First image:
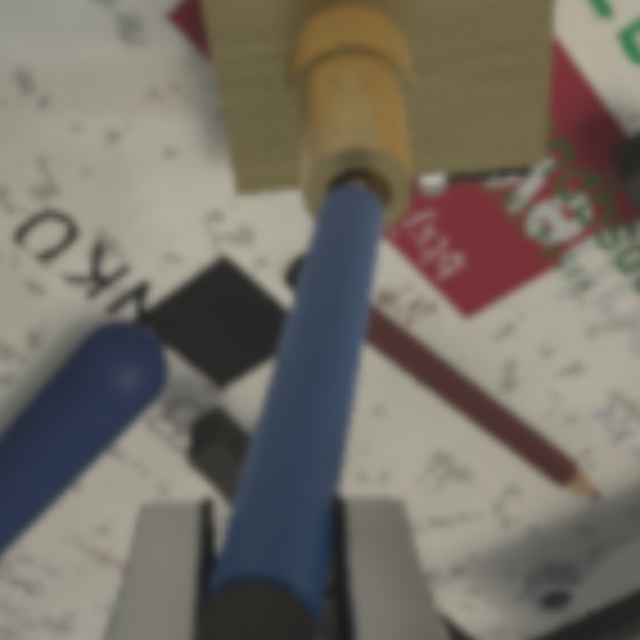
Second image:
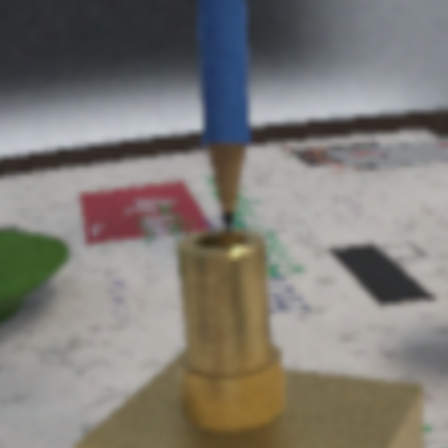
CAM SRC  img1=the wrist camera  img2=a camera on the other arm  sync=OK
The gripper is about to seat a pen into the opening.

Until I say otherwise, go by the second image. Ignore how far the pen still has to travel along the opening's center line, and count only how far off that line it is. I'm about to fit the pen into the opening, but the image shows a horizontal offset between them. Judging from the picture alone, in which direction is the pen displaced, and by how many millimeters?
Right, 2 mm.
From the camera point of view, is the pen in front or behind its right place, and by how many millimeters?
Behind, 3 mm
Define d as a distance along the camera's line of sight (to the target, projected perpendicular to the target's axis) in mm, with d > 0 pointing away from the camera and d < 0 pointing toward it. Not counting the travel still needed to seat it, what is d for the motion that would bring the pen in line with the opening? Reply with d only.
-3
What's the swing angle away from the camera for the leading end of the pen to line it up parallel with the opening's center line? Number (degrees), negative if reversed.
+21
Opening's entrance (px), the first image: (358, 195)
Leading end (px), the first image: (359, 179)
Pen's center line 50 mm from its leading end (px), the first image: (331, 304)
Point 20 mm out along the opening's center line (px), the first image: (364, 280)
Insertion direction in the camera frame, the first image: [-0.02, -0.82, 0.57]
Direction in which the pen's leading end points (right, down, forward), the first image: [0.11, -0.57, 0.81]
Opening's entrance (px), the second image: (220, 240)
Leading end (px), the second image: (228, 234)
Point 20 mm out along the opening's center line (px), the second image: (211, 140)
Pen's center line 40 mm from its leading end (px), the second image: (222, 40)
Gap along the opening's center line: 0 mm
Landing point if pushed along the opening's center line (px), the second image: (228, 235)
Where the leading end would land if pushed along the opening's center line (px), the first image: (359, 178)
